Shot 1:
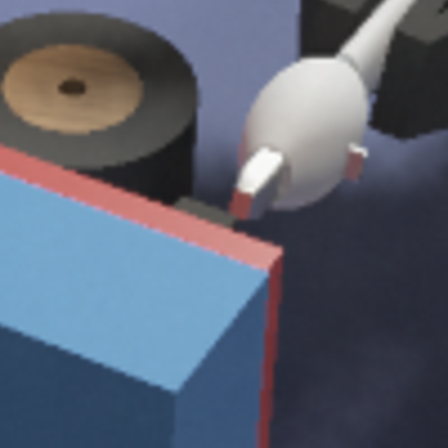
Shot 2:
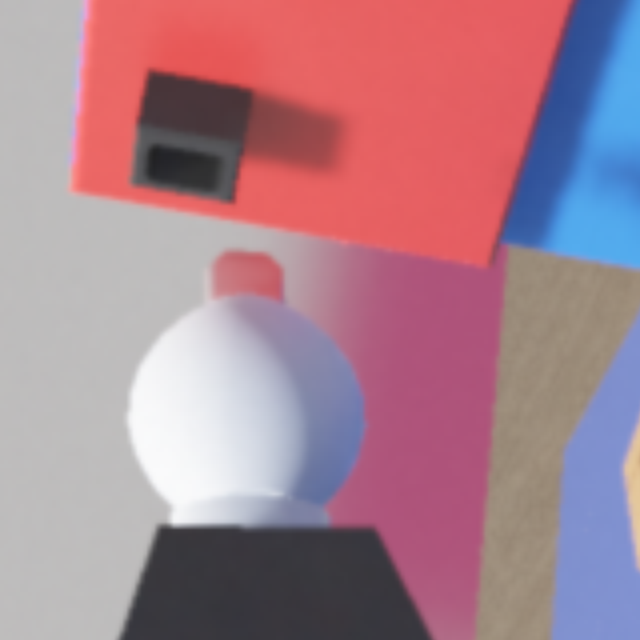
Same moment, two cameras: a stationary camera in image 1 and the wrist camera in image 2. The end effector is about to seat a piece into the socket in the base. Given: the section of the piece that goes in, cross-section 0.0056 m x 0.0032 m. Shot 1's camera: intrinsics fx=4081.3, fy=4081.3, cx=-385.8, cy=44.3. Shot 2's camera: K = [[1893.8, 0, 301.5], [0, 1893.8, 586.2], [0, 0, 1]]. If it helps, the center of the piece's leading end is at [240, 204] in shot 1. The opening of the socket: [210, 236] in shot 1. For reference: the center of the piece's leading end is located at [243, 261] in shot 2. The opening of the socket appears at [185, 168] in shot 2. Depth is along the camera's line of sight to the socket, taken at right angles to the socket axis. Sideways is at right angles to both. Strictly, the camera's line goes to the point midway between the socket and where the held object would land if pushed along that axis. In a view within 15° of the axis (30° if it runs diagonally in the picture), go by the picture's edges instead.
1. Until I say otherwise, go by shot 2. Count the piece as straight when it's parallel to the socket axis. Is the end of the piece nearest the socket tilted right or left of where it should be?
left
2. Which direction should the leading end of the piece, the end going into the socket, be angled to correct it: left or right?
right
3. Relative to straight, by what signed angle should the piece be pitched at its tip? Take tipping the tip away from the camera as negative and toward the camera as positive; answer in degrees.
+1.5°
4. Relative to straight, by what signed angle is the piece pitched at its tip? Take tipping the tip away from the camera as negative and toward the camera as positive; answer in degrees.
-1.5°
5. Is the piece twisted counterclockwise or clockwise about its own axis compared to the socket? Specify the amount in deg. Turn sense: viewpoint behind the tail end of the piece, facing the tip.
6.0 deg counterclockwise
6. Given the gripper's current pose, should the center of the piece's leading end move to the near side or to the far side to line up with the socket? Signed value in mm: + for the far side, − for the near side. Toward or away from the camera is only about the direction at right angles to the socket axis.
2.3
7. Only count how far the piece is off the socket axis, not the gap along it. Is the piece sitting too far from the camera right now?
No
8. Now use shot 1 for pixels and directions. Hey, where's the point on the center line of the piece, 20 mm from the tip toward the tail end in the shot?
[319, 114]
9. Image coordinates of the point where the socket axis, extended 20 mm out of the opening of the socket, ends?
[298, 126]
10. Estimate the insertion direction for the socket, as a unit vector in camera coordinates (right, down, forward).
[-0.55, 0.54, -0.64]
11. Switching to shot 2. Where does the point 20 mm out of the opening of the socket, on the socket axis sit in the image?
[151, 345]
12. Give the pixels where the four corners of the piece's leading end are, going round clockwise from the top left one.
[220, 250], [268, 251], [266, 272], [219, 271]
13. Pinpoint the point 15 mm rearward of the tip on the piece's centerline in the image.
[247, 405]
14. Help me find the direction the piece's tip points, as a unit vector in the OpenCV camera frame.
[-0.04, -0.77, 0.64]
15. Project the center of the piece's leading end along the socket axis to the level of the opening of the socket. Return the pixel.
[259, 158]
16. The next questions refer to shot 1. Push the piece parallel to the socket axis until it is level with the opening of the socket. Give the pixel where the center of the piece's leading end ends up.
[187, 271]
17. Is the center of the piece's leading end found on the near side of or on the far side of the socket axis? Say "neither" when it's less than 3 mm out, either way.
far side
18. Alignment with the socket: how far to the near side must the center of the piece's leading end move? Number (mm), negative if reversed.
6.0
